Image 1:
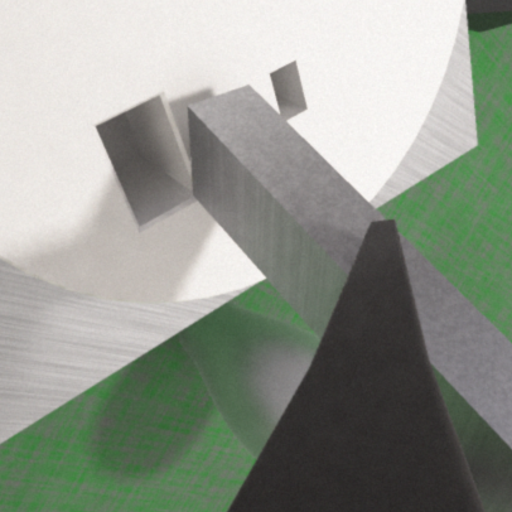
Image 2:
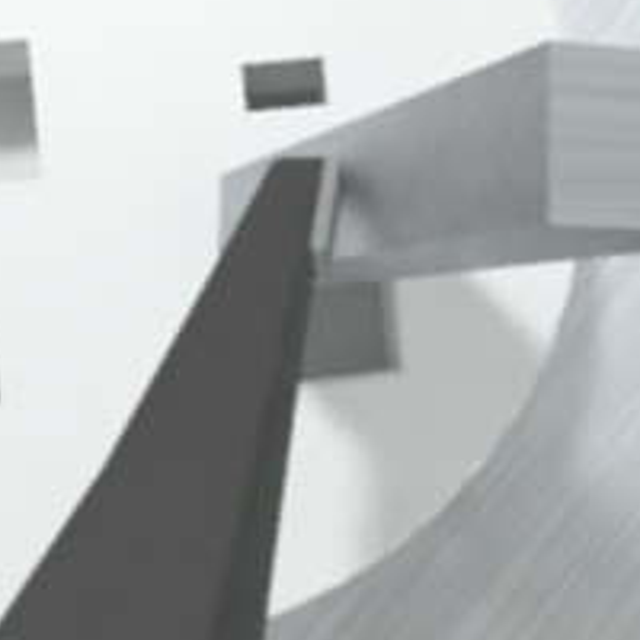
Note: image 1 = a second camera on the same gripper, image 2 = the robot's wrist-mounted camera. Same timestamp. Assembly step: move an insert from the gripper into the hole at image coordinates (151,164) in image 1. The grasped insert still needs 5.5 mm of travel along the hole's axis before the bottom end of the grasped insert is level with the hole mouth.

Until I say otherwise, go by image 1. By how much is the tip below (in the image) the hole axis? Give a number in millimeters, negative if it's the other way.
-13.3
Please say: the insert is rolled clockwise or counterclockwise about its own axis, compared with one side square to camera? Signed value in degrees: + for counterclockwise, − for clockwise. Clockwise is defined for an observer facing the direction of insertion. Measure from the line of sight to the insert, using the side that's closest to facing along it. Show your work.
Across its tip, its midline runs from (190, 153) to (248, 131)
Square to the camera, that would run from (195, 165) to (244, 118)
So it's rolled about 32° clockwise
Answer: -32
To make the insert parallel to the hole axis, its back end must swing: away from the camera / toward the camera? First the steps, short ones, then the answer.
If it were straight, the insert would be seen about 36° from end-on
It's seen about 49° from end-on
Its back end leans 49 - 36 = 13° away from the camera, so its tip points toward the camera
Answer: Toward
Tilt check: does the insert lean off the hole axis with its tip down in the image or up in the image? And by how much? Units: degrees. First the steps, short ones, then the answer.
Tip at (220, 141)
50 mm back along its center line: (347, 276)
If it were straight, that would be at (349, 219)
The difference has a component of 48.2 px down in the image
At about 4.8 px/mm, that's 48.2 / 4.8 = 10.0 mm
Its back end leans asin(10.0 / 50) = 12° that way, so its tip points up in the image
Answer: Up, 12°
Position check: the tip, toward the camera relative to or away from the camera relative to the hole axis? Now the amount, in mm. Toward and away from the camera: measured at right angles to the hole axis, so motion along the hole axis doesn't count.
Away, 9.0 mm
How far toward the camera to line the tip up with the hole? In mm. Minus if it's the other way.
9.0
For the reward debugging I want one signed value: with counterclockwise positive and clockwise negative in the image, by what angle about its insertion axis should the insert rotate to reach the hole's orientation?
7°
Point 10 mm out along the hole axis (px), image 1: (172, 178)
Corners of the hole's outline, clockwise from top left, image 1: (96, 127), (161, 95), (198, 196), (141, 228)
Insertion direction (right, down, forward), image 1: [-0.65, -0.46, 0.60]
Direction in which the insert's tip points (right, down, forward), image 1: [-0.63, -0.67, 0.39]
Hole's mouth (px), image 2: (311, 329)
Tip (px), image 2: (301, 228)
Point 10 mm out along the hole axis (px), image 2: (312, 328)
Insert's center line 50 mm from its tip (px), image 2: (419, 201)
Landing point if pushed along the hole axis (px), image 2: (301, 231)
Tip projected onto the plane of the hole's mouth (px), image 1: (208, 134)
